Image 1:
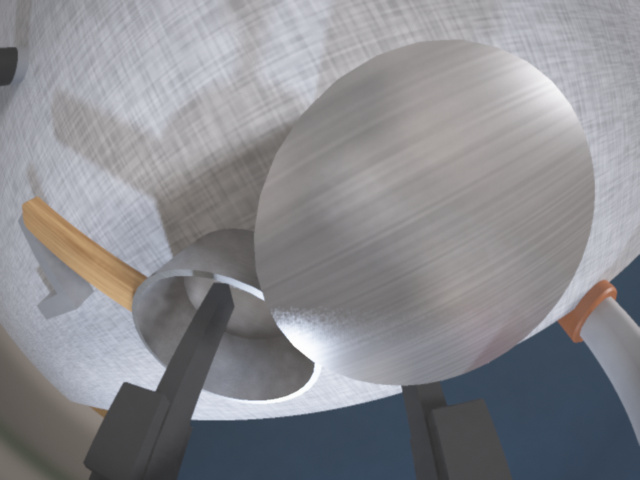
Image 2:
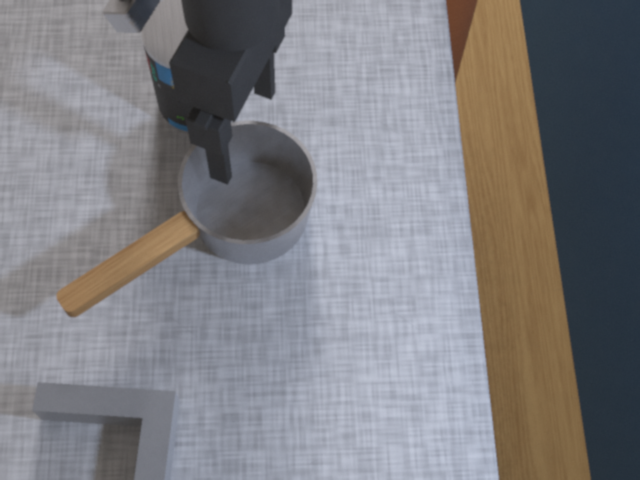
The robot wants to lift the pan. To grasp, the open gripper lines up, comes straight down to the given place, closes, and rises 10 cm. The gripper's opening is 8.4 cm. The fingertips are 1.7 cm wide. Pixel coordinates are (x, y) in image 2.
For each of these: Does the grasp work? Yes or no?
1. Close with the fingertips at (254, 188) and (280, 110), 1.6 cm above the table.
Yes
